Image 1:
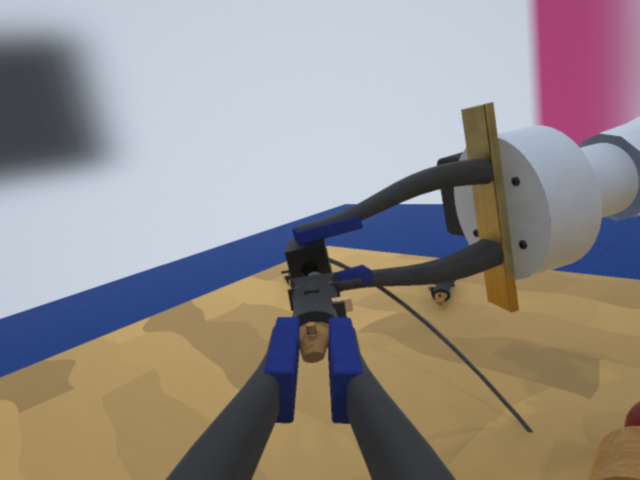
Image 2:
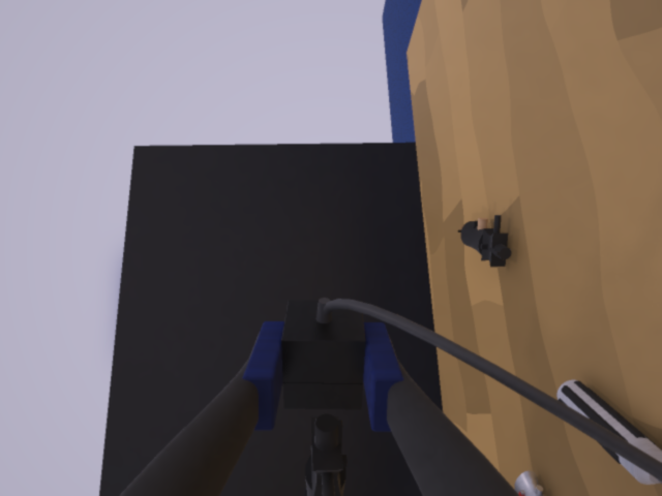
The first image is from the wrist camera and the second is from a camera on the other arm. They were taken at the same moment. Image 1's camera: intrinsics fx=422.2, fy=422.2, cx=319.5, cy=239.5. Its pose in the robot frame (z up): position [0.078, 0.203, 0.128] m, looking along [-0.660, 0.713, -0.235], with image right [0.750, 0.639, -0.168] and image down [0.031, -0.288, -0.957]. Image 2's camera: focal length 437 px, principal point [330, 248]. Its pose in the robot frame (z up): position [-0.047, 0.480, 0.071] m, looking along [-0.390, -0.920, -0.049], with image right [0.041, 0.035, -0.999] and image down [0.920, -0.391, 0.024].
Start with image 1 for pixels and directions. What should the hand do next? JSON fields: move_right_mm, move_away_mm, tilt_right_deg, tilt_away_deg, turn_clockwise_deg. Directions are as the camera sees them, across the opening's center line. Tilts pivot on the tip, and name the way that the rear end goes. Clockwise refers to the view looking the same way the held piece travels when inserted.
{"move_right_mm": -2.5, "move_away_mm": -0.6, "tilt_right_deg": 0, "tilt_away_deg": 0, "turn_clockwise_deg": -4}
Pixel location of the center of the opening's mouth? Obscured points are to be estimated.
[309, 269]
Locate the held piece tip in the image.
[314, 279]
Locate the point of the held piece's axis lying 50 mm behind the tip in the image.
[314, 325]
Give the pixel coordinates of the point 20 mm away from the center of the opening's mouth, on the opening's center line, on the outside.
[309, 282]
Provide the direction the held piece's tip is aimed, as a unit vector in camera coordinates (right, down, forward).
[-0.01, -0.22, 0.98]
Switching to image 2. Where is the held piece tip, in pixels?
[326, 422]
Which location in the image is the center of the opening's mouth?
[323, 384]
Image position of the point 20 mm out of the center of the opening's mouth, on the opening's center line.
[323, 431]
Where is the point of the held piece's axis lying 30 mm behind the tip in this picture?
[325, 486]
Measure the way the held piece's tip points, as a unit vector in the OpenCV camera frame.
[0.02, -0.90, -0.44]
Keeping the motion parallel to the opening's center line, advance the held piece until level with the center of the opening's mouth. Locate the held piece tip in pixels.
[327, 390]
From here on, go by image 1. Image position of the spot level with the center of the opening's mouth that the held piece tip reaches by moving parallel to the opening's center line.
[314, 270]
